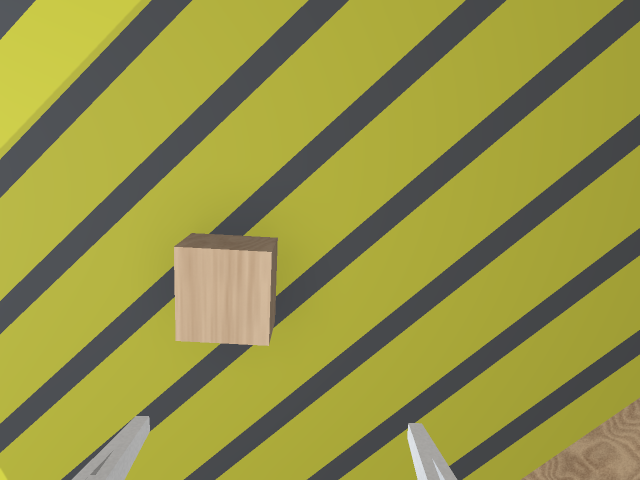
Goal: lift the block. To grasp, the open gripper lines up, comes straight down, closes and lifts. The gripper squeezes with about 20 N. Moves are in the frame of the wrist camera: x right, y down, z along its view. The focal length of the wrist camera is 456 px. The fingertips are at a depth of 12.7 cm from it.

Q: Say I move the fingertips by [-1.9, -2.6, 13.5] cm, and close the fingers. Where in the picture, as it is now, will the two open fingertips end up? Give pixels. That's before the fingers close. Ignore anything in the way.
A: [203, 283] and [328, 286]

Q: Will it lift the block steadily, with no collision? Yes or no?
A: No

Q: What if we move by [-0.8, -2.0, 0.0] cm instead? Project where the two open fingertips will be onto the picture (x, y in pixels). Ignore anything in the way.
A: [122, 351] and [380, 357]

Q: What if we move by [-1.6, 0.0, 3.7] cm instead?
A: [143, 382] and [343, 387]

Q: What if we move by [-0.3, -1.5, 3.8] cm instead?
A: [181, 338] and [380, 343]
